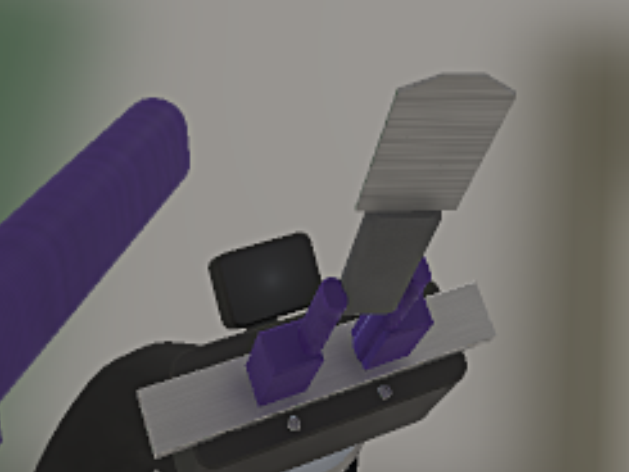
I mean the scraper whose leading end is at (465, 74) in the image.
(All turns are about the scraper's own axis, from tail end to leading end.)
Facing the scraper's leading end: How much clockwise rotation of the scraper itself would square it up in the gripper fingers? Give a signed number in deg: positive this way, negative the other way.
-17
